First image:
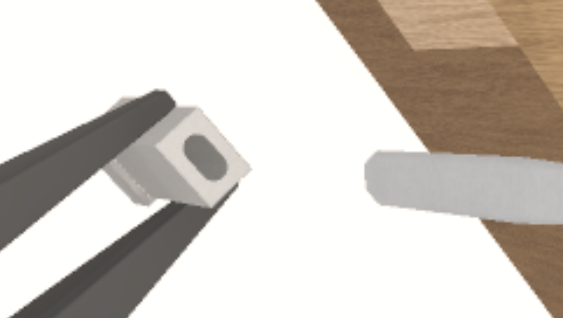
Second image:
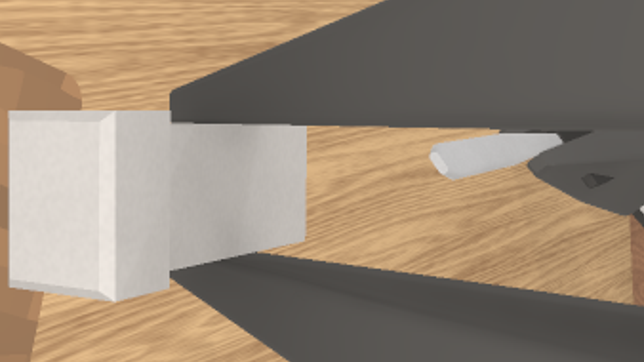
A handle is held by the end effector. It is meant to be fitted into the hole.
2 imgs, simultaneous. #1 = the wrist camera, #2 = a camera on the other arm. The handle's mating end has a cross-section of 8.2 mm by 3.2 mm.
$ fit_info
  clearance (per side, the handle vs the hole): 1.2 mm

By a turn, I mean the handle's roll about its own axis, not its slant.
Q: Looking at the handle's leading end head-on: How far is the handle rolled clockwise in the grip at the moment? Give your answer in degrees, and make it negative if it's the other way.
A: +4
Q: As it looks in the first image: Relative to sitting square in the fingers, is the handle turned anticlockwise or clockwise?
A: Anticlockwise
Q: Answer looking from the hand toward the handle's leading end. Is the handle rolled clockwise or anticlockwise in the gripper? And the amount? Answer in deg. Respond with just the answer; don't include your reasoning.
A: 4° anticlockwise
